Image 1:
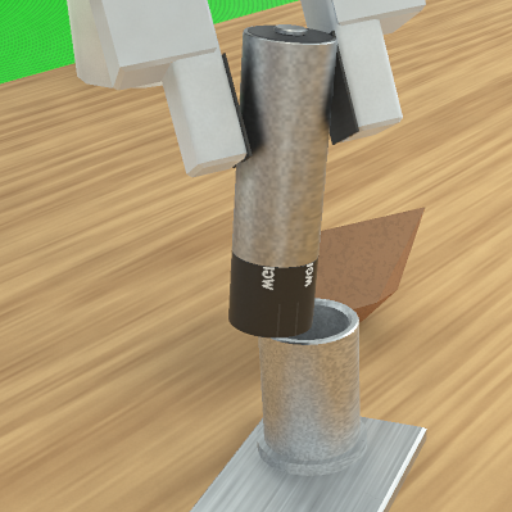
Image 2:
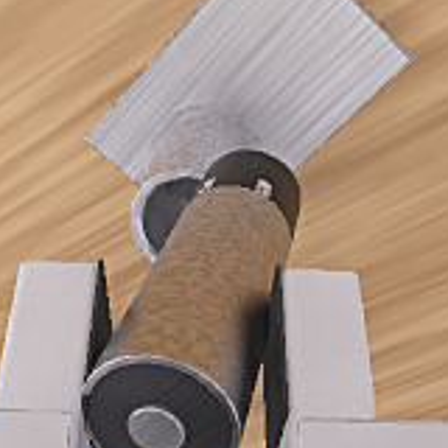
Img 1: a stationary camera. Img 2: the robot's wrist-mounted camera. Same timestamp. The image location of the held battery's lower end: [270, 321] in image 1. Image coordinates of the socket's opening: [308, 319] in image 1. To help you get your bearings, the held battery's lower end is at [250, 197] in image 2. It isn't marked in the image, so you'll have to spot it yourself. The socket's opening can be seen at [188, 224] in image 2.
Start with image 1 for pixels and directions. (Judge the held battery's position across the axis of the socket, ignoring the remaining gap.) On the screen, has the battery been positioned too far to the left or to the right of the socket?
It has been positioned too far to the left.

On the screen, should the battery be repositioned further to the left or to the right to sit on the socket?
It should be repositioned further to the right.

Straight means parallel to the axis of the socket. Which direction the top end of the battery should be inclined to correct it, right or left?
It should be inclined to the left.

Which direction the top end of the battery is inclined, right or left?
It is inclined to the right.

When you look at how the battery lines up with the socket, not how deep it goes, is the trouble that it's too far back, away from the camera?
No

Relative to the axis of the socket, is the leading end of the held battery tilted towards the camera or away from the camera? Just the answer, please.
towards

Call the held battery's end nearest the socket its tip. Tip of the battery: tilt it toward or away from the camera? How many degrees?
Away, 3°
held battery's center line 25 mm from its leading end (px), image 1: [277, 226]
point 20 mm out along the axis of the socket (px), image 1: [305, 249]
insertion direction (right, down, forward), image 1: [0.01, 0.88, 0.48]
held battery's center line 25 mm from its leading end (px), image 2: [227, 254]
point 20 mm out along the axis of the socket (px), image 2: [176, 269]
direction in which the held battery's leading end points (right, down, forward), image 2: [0.23, -0.47, 0.85]
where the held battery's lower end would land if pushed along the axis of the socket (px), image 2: [252, 183]
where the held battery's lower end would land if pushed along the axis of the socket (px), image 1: [271, 346]
